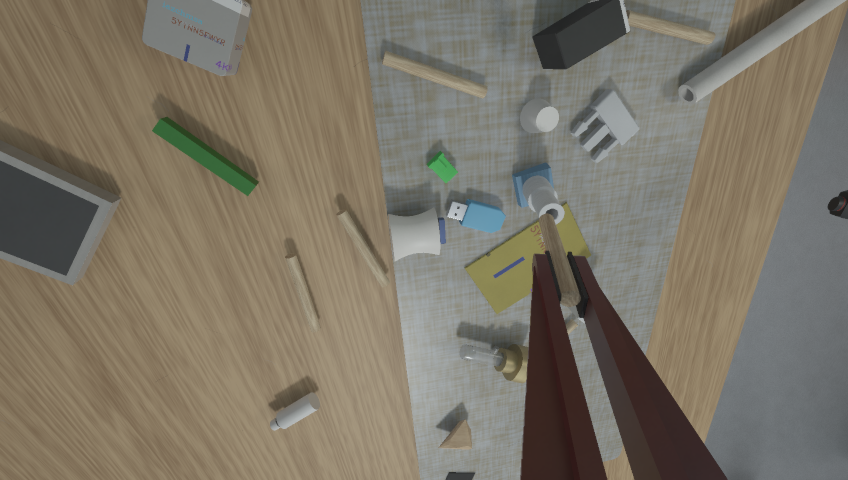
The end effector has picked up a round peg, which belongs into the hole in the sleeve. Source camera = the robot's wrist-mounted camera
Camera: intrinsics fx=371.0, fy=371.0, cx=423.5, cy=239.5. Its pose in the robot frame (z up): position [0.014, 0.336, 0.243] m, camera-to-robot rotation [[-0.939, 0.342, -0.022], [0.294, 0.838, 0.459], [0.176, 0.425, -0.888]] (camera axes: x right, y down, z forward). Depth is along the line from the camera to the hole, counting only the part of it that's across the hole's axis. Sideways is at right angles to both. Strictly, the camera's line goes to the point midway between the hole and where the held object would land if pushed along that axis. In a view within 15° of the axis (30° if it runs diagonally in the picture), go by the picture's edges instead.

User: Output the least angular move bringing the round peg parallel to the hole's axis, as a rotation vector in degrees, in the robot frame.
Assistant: [-2, -6, 0]
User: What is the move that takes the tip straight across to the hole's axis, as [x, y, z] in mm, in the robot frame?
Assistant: [-8.3, 14.1, 1.9]
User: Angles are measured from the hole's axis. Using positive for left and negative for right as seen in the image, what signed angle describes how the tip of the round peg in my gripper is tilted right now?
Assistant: -5.3°
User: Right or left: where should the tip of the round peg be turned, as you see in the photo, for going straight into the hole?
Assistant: left
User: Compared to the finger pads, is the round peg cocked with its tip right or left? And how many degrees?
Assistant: 0.0 degrees
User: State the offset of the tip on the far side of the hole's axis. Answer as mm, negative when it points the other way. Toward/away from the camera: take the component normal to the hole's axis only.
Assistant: -16.0
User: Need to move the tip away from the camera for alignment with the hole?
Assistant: Yes
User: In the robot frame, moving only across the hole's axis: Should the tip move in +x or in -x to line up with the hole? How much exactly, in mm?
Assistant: 8.3 mm -x
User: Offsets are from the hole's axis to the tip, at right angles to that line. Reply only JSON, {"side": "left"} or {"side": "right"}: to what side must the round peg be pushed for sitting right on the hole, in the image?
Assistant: {"side": "right"}
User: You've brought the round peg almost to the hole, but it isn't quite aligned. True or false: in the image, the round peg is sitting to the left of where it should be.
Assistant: True
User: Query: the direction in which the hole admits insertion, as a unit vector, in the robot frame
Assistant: [-0.23, 0.00, -0.97]
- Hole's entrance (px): (551, 214)
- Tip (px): (546, 220)
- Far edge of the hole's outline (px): (554, 219)
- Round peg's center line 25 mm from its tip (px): (553, 244)
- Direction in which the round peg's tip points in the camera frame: [0.15, -0.49, 0.86]
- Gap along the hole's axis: 29.8 mm
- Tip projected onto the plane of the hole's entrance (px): (533, 197)
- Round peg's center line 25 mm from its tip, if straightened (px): (559, 244)
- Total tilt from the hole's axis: 6.3 degrees
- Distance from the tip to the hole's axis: 16.5 mm
